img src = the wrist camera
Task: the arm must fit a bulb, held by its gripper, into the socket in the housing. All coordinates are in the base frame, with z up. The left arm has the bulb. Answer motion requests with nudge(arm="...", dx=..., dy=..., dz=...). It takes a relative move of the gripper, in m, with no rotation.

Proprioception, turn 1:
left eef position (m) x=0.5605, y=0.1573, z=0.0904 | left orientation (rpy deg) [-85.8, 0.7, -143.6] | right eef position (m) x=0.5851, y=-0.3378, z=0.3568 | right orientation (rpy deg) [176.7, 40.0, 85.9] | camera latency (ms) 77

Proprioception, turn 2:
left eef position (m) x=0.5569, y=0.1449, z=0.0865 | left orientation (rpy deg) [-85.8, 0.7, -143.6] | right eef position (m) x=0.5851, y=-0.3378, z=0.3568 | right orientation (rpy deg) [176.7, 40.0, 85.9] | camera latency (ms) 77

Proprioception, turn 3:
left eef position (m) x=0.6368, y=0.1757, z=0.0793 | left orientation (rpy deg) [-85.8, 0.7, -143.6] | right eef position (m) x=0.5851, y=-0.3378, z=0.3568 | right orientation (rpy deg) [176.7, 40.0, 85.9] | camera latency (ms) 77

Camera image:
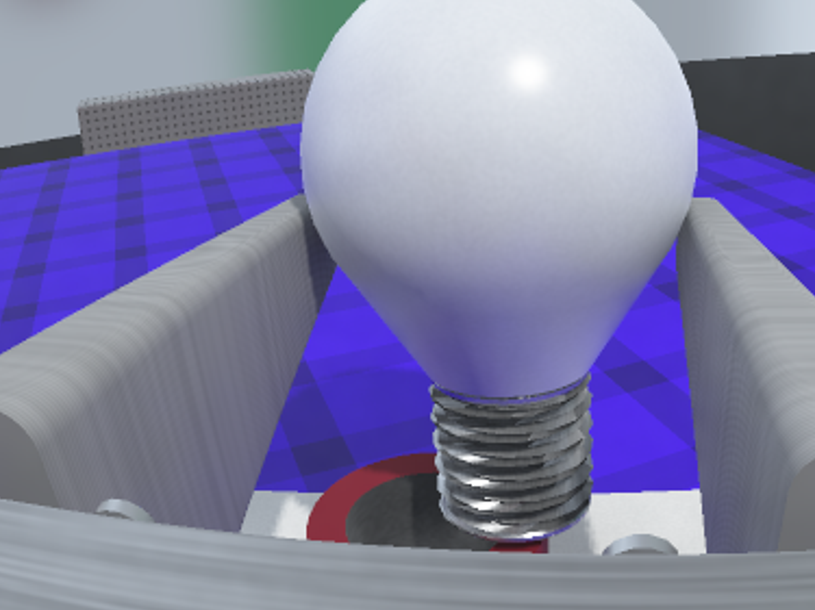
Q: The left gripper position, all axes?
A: x=0.6368, y=0.1757, z=0.0793

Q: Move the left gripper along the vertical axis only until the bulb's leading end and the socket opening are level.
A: nudge(arm="left", dx=0.0000, dy=0.0000, dz=-0.0013)
